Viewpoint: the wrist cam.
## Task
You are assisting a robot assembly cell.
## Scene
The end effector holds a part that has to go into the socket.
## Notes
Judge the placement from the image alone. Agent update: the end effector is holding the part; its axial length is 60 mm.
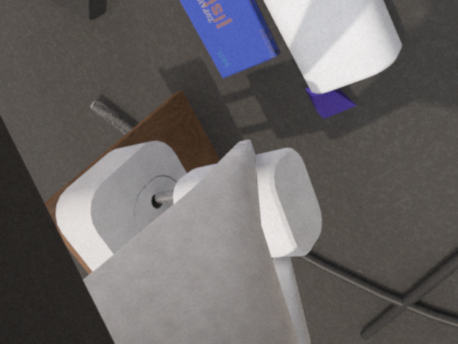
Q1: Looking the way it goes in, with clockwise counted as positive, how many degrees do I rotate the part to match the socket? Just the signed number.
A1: -12

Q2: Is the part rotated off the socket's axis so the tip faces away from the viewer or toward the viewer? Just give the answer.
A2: Toward

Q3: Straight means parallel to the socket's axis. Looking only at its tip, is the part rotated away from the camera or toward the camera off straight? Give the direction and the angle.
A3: Toward the camera, 2°

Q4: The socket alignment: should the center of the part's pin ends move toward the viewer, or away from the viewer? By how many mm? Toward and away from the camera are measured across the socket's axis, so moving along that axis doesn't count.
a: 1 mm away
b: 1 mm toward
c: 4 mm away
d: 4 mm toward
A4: a

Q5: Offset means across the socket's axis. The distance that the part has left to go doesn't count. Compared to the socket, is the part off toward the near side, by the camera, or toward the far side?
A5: Toward the near side, 1 mm.

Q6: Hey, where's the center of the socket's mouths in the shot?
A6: [168, 219]

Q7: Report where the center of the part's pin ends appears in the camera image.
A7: [167, 218]

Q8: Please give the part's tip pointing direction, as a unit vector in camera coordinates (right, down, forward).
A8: [-0.79, 0.16, 0.59]

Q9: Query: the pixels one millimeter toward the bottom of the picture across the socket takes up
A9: 2.5

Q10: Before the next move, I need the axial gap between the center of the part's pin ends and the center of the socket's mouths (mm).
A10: 1 mm

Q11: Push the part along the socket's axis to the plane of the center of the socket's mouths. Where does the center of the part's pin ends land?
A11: [166, 218]
